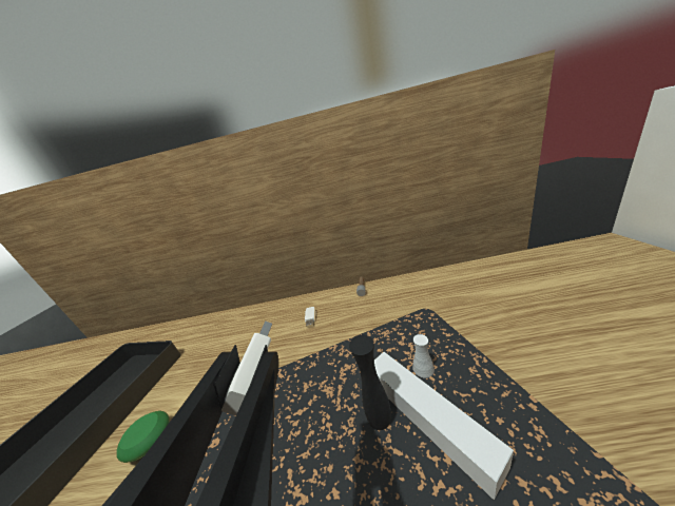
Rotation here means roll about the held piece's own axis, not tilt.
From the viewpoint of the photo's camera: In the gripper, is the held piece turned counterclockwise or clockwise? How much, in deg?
26° clockwise

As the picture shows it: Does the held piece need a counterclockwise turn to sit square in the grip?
yes

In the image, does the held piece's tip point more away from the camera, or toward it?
away

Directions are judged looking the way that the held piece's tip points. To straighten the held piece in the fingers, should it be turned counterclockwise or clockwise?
counterclockwise
